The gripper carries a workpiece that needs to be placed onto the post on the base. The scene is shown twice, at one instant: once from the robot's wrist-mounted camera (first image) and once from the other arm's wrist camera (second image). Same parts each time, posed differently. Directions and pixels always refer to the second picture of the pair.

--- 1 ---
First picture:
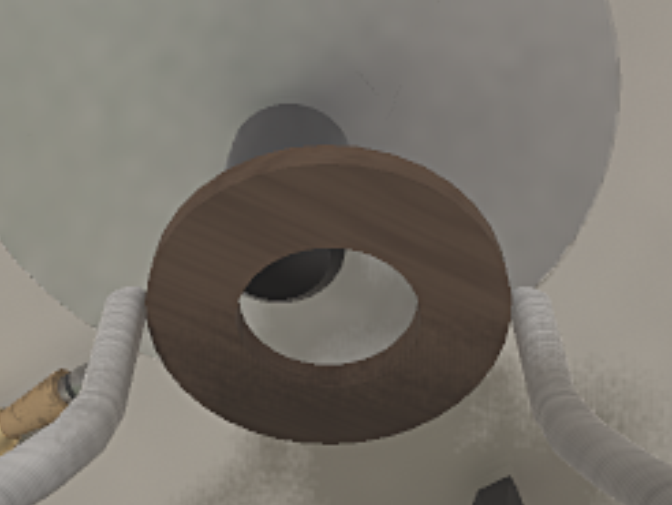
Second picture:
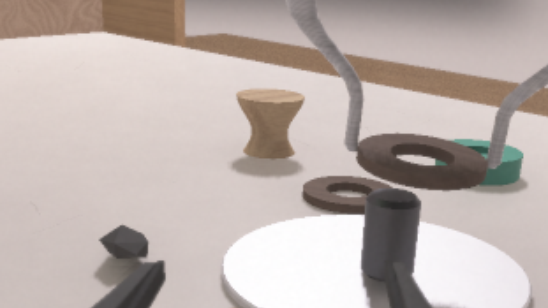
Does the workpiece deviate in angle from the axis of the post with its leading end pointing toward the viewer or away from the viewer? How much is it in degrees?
3° away
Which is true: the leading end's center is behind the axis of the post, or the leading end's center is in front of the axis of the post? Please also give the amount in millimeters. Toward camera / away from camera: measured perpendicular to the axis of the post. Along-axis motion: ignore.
1 mm behind
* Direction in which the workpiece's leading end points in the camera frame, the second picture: [-0.11, 0.88, 0.46]

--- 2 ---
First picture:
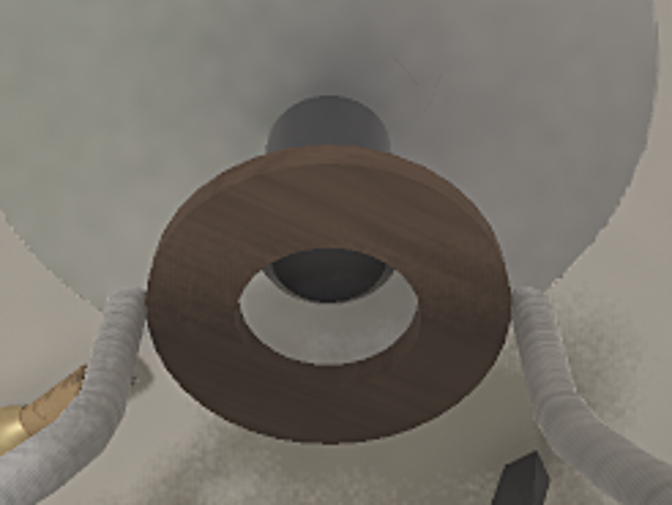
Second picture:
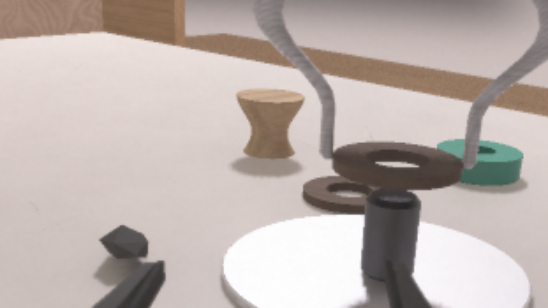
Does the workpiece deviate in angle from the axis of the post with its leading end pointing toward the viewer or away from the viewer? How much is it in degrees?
0°
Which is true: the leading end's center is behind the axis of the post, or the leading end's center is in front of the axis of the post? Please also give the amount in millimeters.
0 mm
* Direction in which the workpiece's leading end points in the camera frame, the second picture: [-0.06, 0.91, 0.40]

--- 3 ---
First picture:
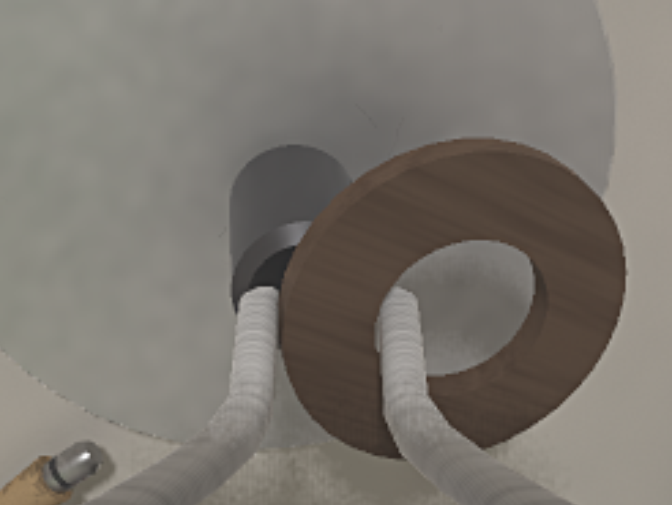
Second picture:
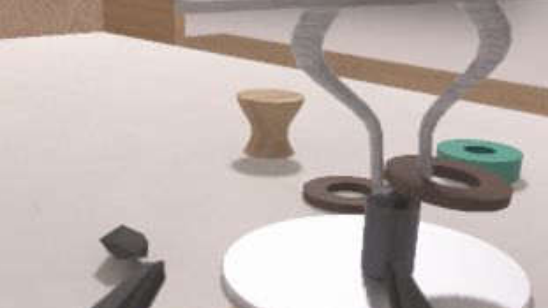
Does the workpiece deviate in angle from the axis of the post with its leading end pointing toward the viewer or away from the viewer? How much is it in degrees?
0°
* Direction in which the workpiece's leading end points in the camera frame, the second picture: [-0.16, 0.89, 0.42]
